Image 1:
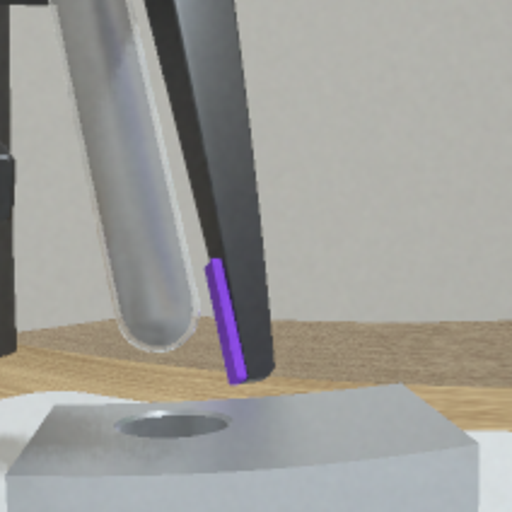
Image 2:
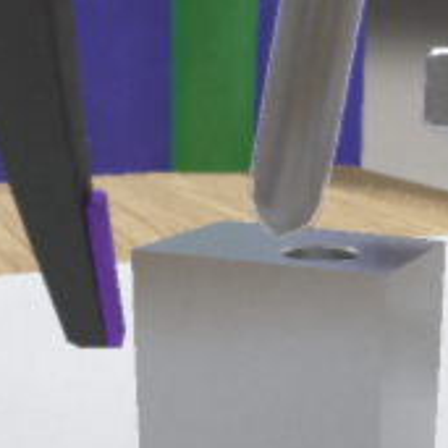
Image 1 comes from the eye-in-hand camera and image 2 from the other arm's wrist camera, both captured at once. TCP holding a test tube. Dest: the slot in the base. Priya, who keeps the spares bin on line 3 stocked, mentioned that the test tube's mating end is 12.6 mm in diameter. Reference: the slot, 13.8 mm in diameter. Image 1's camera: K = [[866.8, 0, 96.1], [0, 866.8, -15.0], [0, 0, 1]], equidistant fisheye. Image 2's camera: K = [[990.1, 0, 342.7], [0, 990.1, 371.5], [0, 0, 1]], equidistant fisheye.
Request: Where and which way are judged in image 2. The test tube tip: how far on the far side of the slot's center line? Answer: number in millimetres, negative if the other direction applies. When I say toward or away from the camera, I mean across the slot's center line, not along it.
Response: -18
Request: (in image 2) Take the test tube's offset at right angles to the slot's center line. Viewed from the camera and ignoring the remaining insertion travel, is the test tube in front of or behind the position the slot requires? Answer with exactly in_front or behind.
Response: in_front
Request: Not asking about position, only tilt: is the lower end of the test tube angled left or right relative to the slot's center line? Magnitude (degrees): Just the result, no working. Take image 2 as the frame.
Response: left, 9°
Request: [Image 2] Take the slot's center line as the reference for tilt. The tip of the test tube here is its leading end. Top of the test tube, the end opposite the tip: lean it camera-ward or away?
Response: Away
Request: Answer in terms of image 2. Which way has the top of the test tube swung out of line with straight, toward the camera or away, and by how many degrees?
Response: Toward the camera, 4°
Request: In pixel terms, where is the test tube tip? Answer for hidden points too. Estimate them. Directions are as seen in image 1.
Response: [166, 350]
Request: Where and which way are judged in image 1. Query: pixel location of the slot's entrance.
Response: [173, 423]
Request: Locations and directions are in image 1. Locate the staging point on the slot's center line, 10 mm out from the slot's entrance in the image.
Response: [170, 347]
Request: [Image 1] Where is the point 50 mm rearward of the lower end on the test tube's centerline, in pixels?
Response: [96, 28]
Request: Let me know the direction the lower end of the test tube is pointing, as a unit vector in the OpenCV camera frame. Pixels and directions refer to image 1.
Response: [0.21, 0.94, -0.26]
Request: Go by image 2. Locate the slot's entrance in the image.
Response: [320, 252]
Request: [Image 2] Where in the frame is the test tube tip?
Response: [279, 234]
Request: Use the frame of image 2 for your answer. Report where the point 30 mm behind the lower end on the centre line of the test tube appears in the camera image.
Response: [312, 49]
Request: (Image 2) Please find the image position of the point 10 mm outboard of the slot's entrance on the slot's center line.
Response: [321, 197]
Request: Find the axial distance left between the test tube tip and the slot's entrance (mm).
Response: 7 mm
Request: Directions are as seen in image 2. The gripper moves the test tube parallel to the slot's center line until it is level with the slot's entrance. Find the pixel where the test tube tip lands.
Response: [279, 274]
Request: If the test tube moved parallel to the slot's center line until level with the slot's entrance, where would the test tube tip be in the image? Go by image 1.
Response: [167, 392]
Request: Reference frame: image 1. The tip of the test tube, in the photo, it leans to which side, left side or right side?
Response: right
